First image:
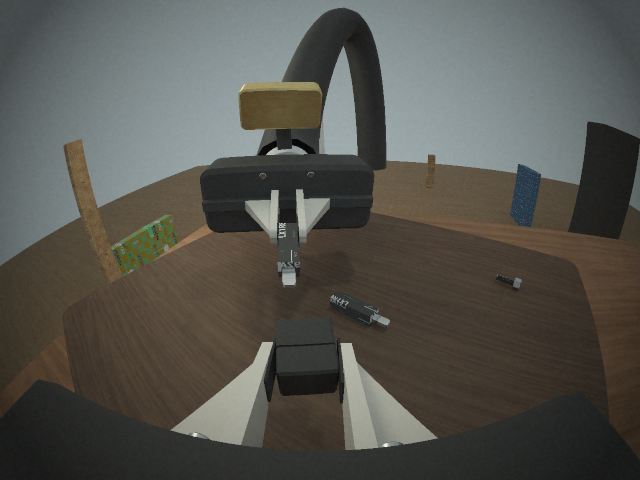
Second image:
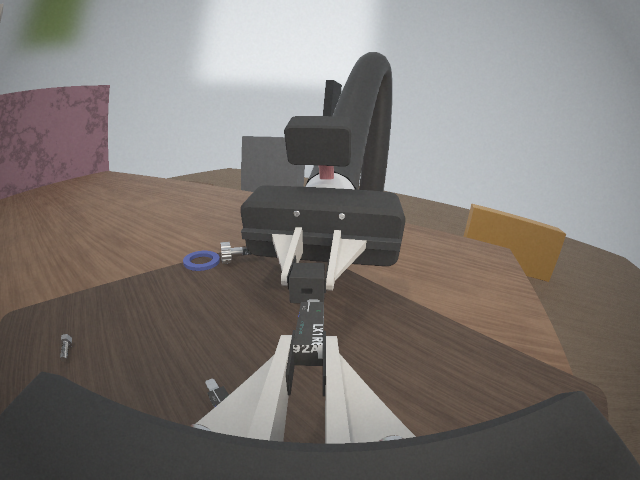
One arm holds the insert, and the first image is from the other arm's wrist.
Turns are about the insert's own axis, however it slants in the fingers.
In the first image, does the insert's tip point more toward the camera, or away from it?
Toward
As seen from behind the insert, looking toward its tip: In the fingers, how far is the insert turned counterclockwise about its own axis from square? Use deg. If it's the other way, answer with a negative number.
1.2
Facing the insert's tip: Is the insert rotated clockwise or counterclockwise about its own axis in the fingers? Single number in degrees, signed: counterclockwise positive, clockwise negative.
-1.2
